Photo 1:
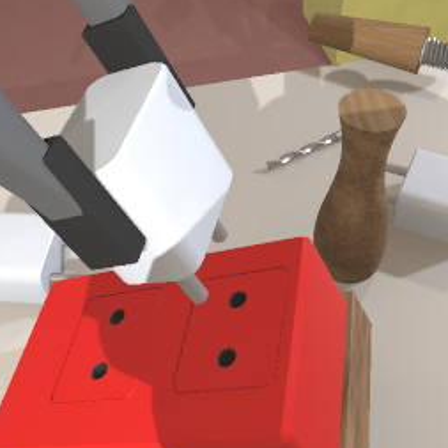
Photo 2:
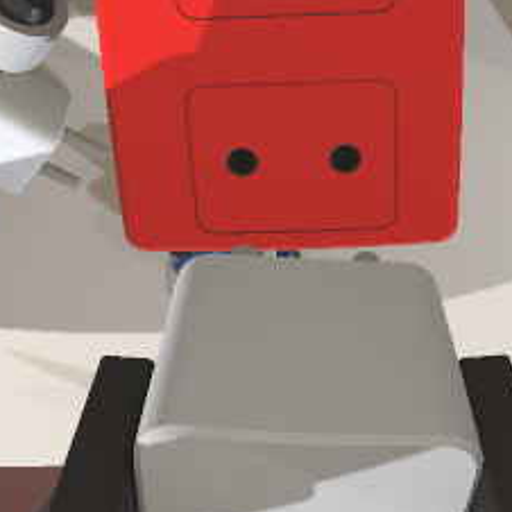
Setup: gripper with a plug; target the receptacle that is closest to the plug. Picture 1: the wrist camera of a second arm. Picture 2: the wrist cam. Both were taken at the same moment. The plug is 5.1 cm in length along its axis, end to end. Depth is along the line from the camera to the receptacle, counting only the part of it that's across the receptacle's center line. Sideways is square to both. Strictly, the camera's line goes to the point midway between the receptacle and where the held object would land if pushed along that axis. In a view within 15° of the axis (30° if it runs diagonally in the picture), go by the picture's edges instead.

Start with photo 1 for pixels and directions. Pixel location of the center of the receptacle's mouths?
(232, 327)
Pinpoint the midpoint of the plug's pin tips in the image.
(211, 266)
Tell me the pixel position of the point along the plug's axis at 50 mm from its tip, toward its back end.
(102, 121)
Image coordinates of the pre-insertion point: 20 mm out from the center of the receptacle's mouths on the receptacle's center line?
(198, 285)
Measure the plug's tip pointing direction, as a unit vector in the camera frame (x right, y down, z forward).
[0.43, 0.66, 0.61]
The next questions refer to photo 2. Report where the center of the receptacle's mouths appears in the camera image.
(293, 160)
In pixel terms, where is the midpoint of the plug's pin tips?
(305, 258)
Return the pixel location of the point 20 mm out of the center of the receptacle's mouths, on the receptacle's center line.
(291, 214)
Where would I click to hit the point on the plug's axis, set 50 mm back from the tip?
(305, 504)
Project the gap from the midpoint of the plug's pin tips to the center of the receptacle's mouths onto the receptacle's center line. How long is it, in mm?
24.3 mm
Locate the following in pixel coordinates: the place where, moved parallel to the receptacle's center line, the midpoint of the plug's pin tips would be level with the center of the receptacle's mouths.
(305, 188)
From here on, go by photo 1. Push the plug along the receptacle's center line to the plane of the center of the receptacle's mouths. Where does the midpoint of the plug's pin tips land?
(251, 319)
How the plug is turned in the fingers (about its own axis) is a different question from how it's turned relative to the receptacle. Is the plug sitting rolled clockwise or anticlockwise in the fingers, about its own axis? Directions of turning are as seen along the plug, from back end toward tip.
Clockwise
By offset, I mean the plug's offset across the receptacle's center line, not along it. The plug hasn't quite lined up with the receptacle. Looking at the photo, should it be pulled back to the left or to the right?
It should be pulled back to the left.
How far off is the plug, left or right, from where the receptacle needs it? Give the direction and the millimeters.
5.7 mm right
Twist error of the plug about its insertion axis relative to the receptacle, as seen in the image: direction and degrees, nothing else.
clockwise 6°
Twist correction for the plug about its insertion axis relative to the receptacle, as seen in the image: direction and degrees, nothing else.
counterclockwise 6°
